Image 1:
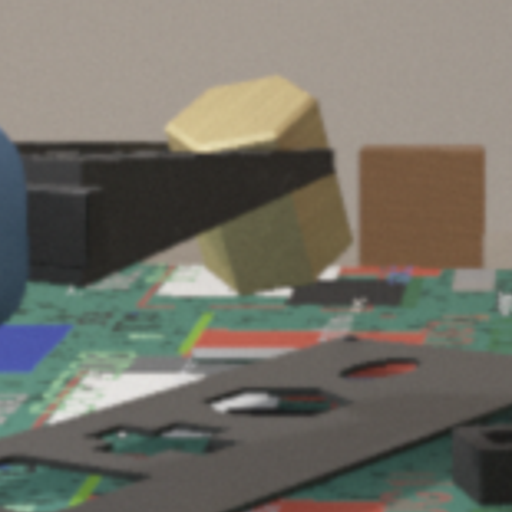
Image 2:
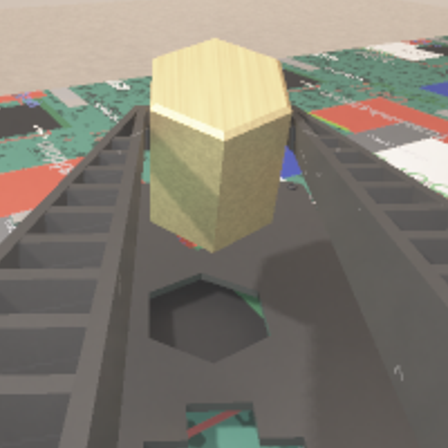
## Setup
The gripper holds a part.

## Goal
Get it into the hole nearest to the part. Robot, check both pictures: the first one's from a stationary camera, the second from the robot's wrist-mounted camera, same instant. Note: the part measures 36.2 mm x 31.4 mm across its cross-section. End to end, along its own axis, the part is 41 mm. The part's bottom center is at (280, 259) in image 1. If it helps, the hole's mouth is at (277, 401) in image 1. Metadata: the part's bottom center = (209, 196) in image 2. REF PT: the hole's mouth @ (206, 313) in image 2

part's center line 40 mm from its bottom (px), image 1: (240, 112)
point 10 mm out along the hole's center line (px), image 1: (277, 360)
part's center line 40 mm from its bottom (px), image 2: (219, 83)
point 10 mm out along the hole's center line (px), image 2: (207, 280)
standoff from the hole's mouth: 34.2 mm
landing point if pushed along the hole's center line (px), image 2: (206, 309)
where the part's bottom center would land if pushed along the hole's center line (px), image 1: (281, 400)
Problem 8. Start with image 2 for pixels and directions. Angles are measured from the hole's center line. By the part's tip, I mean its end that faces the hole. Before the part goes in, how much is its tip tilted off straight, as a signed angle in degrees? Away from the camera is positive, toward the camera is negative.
+24°
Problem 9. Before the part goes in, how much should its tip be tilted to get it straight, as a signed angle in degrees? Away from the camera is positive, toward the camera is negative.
-24°
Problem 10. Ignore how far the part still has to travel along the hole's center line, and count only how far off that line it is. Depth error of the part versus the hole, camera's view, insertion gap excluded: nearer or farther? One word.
farther
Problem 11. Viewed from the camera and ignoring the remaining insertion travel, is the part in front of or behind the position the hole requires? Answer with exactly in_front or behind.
behind
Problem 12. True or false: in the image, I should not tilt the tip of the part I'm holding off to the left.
True
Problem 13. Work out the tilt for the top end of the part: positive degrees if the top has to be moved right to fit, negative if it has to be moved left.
-2°
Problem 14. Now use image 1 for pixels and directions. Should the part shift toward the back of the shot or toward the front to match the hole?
Toward the front
